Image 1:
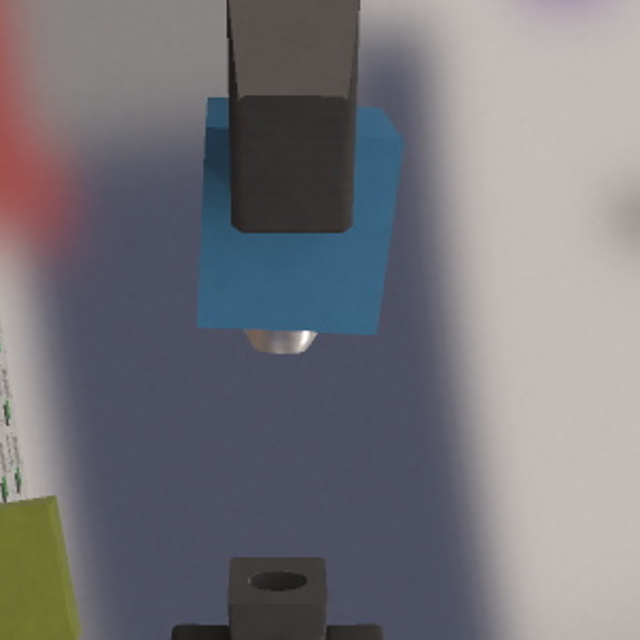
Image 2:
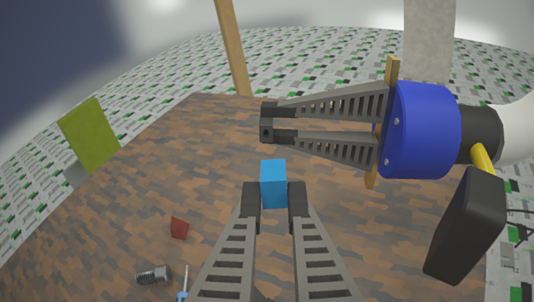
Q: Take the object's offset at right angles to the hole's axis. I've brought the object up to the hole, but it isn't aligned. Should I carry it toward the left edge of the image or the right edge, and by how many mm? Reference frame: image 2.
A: The left edge, 5.4 mm
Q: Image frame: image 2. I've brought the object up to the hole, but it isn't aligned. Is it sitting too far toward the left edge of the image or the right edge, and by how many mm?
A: The right edge, 5.4 mm
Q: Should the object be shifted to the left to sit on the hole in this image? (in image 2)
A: Yes
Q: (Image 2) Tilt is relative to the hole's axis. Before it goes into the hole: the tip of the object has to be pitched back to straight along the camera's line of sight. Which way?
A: Toward the lens
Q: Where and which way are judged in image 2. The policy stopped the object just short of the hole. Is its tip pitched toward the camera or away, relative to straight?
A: Its tip is pitched away from the camera.
